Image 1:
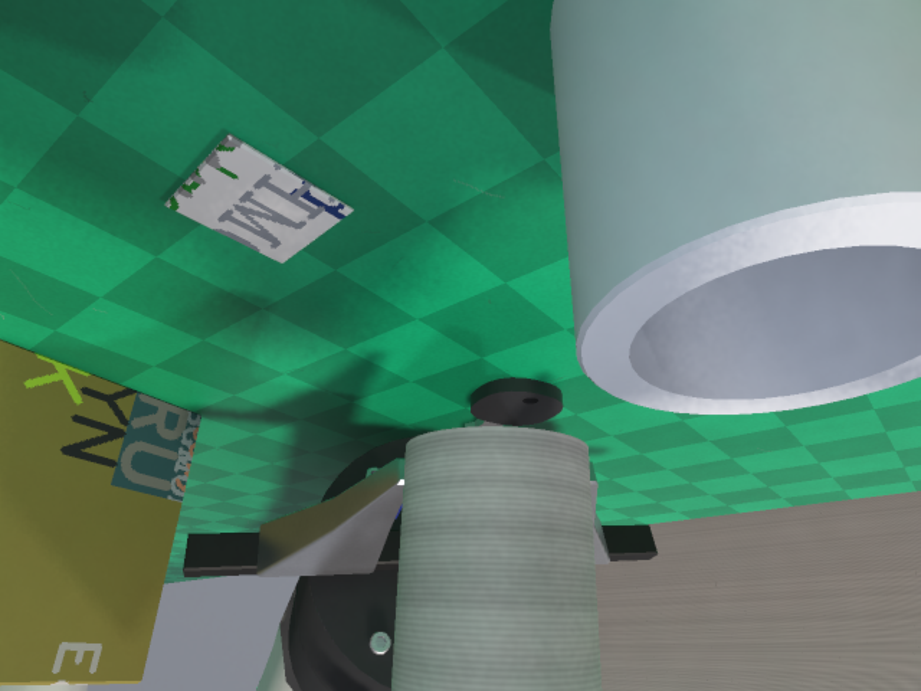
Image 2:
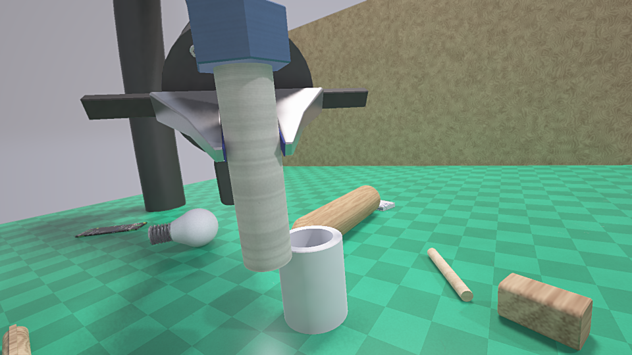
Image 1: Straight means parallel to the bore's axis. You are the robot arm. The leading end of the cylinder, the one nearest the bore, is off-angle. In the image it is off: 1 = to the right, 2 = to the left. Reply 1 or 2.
1
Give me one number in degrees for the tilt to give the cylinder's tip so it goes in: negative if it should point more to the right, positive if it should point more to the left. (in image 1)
+2°
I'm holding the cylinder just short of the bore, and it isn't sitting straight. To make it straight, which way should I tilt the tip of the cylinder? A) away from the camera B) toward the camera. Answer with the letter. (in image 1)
A
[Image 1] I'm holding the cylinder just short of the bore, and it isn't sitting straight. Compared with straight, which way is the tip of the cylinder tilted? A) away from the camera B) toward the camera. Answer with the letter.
B
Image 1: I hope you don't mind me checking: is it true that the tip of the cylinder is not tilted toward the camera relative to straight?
No
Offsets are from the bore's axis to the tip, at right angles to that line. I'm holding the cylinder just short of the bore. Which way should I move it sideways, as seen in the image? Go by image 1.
Right.
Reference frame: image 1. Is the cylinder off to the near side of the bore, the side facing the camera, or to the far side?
far
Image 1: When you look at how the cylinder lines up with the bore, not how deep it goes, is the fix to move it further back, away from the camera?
No
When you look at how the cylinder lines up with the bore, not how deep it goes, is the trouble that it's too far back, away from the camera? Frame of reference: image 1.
Yes
